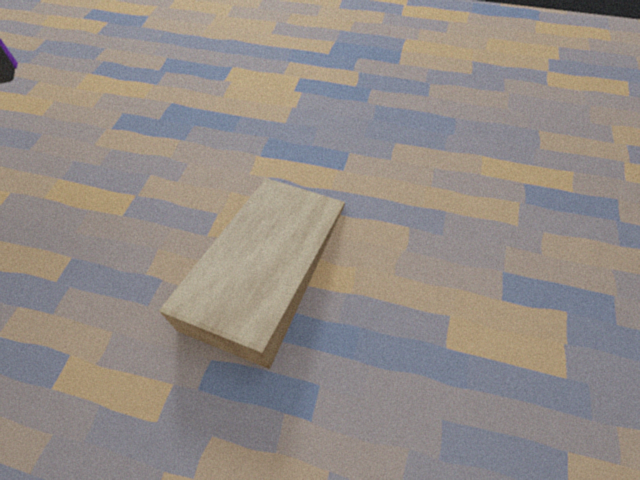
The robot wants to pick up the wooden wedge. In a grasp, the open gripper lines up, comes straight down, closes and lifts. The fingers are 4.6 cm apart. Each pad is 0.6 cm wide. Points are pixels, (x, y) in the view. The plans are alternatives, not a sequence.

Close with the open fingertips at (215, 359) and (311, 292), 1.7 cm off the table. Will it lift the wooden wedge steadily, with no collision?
No.

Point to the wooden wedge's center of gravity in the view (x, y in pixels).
(254, 275)

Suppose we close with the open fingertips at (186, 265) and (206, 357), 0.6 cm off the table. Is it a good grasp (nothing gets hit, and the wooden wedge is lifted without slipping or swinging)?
No
